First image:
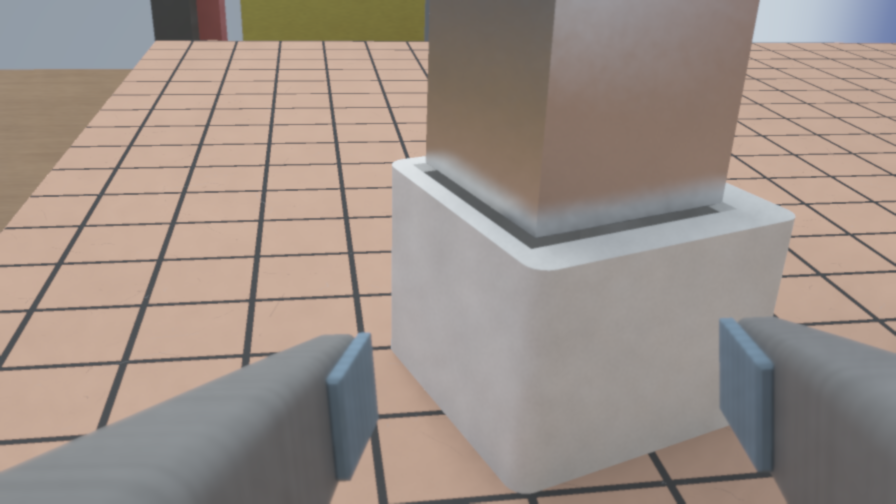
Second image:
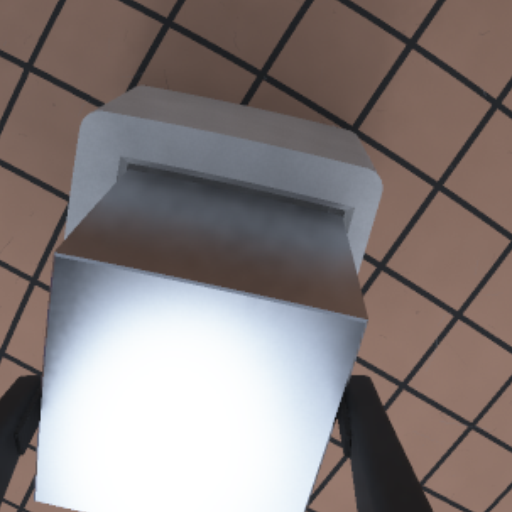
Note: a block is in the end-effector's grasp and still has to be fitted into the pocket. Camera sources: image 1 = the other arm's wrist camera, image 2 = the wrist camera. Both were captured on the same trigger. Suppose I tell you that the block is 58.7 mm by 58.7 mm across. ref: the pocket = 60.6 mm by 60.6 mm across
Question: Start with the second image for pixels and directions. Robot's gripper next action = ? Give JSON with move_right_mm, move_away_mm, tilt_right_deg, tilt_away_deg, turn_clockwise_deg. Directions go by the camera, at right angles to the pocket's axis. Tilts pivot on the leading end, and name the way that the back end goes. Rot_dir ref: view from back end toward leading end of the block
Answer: {"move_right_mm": 0.0, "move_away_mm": 0.0, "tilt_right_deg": 0, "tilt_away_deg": 0, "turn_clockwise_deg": 0}
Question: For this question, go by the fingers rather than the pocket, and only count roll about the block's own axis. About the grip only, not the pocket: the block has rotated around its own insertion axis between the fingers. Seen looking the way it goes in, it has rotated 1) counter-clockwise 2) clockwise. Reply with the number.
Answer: 2
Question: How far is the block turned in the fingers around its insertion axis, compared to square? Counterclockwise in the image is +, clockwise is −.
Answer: -13°
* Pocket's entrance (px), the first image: [566, 185]
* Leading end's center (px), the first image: [566, 182]
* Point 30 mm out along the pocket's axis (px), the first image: [577, 78]
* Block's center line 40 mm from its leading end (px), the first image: [581, 36]
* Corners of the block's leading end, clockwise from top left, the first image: [425, 163], [589, 141], [721, 204], [535, 239]
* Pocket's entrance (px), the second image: [213, 288]
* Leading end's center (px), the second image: [213, 289]
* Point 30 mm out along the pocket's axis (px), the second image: [203, 334]
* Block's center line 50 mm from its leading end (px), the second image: [193, 374]
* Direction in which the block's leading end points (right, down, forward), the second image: [0.03, -0.49, 0.87]
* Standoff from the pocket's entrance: 0.8 mm
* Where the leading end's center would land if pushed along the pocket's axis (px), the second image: [214, 288]
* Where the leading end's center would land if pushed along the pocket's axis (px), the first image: [566, 185]
